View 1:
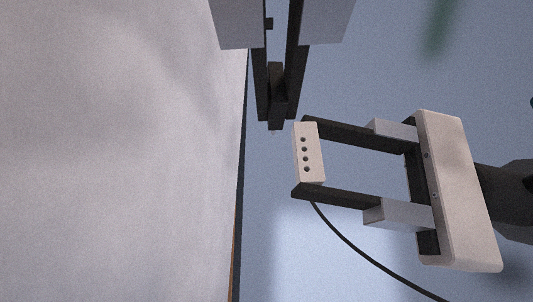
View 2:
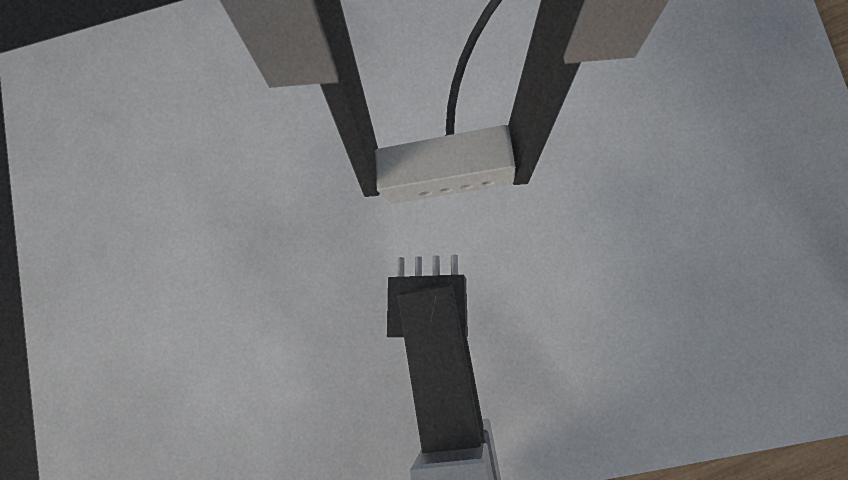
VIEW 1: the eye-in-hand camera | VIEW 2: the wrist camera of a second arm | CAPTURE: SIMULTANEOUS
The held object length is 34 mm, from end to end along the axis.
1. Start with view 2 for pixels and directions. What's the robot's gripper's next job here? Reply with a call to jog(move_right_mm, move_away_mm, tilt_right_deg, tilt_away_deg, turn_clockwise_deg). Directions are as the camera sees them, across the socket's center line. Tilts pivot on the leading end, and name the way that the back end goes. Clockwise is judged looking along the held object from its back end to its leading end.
jog(15.0, -26.5, 6, 3, 1)
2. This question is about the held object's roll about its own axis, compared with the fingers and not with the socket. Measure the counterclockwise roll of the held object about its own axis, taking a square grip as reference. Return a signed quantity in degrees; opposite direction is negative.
0
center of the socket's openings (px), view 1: (304, 153)
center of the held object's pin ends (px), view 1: (271, 118)
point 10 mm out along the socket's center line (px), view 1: (307, 147)
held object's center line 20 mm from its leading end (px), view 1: (274, 98)
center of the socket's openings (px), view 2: (456, 188)
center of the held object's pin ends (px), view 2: (427, 256)
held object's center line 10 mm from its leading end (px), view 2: (427, 279)
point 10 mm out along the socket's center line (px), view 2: (459, 213)
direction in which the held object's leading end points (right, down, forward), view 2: [0.00, -0.97, 0.25]
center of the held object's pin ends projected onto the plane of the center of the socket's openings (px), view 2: (422, 212)
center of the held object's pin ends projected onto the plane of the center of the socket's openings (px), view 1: (270, 133)
